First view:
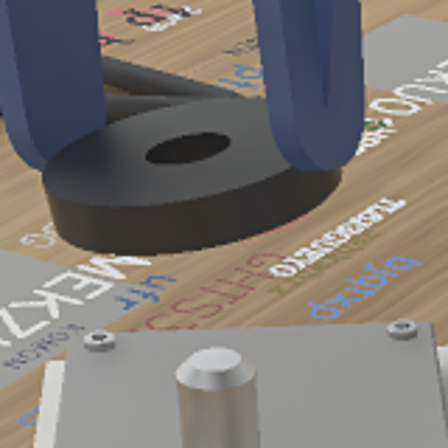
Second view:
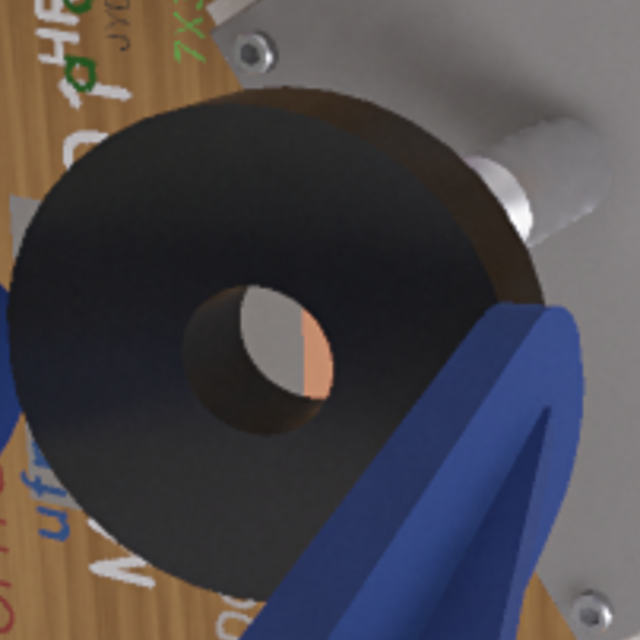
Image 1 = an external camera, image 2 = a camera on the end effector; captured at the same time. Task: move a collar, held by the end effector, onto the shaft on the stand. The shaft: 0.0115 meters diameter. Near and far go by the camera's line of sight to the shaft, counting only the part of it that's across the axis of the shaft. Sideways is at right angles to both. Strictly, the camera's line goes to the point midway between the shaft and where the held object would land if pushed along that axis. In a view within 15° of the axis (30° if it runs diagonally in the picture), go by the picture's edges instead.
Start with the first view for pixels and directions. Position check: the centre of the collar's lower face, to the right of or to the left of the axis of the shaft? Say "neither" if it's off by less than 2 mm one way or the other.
neither
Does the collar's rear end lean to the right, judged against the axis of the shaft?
no
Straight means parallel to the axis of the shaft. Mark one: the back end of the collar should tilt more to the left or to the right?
right
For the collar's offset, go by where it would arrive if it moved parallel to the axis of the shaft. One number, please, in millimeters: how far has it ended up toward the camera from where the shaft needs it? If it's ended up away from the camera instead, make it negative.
-2.2 mm
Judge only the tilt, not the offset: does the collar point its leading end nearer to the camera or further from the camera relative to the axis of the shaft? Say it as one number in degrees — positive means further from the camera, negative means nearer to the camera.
-3
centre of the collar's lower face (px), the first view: (199, 197)
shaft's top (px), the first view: (214, 359)
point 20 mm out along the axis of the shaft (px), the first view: (204, 231)
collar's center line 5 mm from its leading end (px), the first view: (191, 164)
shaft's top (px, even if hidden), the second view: (466, 217)
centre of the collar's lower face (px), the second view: (310, 328)
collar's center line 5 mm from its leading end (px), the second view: (274, 350)
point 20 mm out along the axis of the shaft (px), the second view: (327, 289)
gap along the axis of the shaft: 24.1 mm
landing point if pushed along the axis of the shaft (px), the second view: (481, 234)
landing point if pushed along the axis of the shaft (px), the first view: (211, 352)
